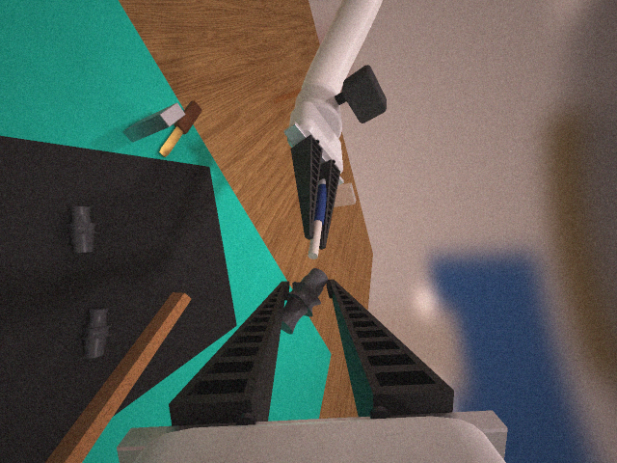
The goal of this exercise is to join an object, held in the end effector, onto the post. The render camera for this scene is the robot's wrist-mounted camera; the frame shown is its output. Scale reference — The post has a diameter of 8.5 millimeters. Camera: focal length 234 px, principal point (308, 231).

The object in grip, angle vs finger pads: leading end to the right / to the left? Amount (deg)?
35° right
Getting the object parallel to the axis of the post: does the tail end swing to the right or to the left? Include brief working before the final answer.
Leading end at (319, 275)
30 mm back along its center line: (298, 304)
If it were straight, that would be at (315, 310)
The difference has a component of 18.0 px to the left
At about 1.38 px/mm, that's 18.0 / 1.38 = 13.0 mm
Its tail end leans asin(13.0 / 30) = 26° that way, so its leading end points to the right
So: right
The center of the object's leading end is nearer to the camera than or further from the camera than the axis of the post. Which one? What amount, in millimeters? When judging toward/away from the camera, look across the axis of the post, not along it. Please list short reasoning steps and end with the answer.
Leading end at (319, 275), post at (312, 256)
Gap along the axis ≈ 15.2 mm
Pushed straight on, it lands at (321, 260)
Its miss has a component of 2.9 px further from the camera
Scale that way ≈ 0.73 px/mm
Offset = 2.9 / 0.73 = 4.0 mm
So: 4.0 mm further
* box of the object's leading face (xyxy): [311, 267, 328, 282]
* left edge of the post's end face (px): (307, 255)
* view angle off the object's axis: 60°
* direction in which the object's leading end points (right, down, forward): [0.54, -0.59, 0.60]
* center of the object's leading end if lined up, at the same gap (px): (310, 271)
